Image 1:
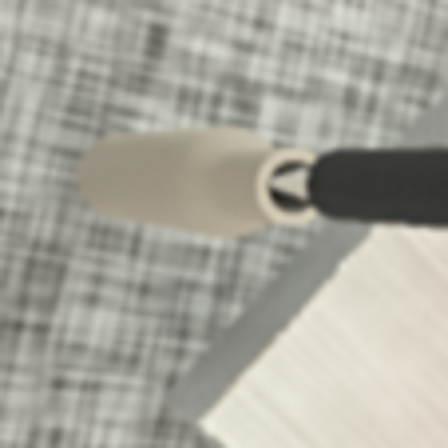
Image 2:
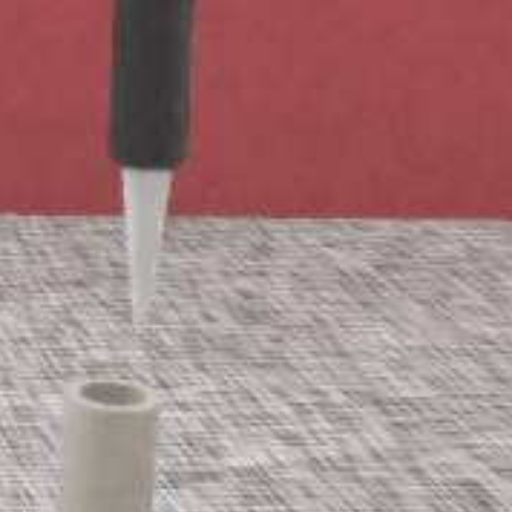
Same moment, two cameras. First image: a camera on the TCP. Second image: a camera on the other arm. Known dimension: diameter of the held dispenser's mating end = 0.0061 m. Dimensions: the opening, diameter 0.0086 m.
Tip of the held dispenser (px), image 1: [273, 182]
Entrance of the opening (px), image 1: [294, 186]
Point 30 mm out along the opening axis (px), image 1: [370, 191]
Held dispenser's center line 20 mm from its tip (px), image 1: [334, 184]
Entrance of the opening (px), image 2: [113, 394]
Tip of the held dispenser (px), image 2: [140, 332]
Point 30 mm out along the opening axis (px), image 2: [133, 159]
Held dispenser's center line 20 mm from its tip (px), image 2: [147, 169]
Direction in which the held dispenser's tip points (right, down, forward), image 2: [-0.04, 1.00, 0.07]
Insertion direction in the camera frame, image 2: [-0.07, 0.99, 0.14]
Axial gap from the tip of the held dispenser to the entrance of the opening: 10.2 mm
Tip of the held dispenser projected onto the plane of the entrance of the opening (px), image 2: [133, 413]
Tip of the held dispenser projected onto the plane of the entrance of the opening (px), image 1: [251, 181]
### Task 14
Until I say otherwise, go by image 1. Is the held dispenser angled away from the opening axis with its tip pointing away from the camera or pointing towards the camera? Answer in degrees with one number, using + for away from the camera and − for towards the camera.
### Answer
-4.3
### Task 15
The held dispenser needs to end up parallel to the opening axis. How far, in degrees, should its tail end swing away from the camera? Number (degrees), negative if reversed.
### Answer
-4.3
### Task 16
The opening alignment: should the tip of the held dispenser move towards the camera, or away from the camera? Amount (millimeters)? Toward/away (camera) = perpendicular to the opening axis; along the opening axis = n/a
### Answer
6.9 mm away
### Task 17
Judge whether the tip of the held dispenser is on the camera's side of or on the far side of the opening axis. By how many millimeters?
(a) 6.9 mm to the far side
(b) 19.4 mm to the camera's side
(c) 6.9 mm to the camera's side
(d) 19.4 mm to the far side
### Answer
c
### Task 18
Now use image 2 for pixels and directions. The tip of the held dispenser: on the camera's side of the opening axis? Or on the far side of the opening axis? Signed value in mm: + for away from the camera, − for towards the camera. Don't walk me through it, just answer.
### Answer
-6.4
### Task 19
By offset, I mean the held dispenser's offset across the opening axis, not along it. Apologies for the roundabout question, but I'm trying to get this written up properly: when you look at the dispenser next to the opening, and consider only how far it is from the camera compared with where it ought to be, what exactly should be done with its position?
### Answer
Move it farther from the camera
